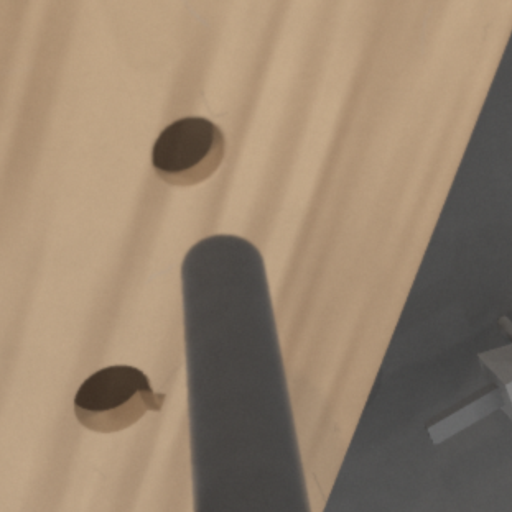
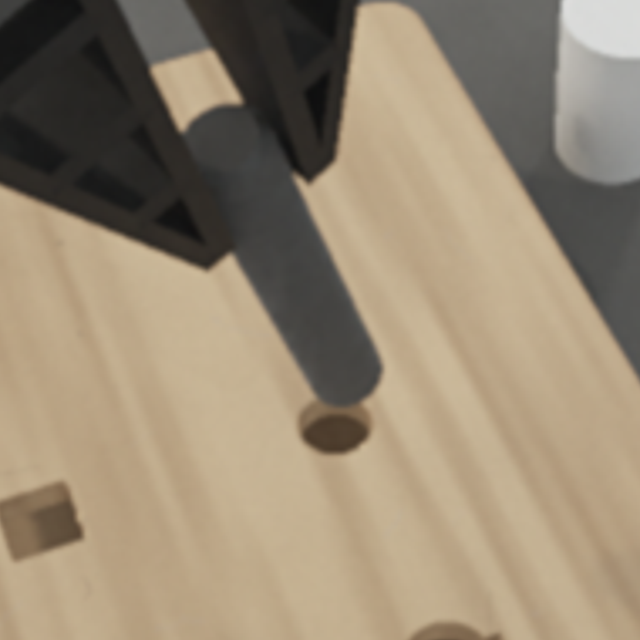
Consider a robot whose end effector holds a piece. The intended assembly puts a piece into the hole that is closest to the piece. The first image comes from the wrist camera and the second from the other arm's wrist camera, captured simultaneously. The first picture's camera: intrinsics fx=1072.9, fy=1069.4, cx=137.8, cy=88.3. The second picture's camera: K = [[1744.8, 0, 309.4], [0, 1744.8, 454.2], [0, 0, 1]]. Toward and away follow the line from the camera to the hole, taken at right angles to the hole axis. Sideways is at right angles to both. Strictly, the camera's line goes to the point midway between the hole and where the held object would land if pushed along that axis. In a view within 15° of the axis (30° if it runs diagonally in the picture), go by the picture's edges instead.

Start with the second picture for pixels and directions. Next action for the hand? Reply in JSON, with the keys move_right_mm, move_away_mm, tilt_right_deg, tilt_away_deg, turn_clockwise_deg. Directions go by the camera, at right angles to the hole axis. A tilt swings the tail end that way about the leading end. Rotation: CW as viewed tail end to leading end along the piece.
{"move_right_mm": -1.5, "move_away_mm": 5.1, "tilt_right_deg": 12, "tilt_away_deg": 10, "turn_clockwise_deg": 0}
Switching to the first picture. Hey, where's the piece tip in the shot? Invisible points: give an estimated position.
x=222, y=265
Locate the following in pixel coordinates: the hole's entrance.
x=189, y=153
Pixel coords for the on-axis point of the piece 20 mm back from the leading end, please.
x=237, y=390
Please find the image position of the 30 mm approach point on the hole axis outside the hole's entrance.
x=292, y=290
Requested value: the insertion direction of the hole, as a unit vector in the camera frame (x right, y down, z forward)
[-0.27, -0.36, 0.89]
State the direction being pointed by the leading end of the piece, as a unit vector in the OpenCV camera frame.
[0.01, -0.39, 0.92]
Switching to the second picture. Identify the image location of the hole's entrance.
x=335, y=423
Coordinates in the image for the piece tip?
x=347, y=375
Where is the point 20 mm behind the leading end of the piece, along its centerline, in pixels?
x=301, y=290
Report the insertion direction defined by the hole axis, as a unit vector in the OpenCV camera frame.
[0.03, 0.56, 0.83]
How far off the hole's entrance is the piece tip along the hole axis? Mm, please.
16 mm
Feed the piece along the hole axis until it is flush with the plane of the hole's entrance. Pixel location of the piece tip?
x=349, y=458
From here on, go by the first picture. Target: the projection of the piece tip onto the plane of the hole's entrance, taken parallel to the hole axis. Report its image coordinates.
x=174, y=194
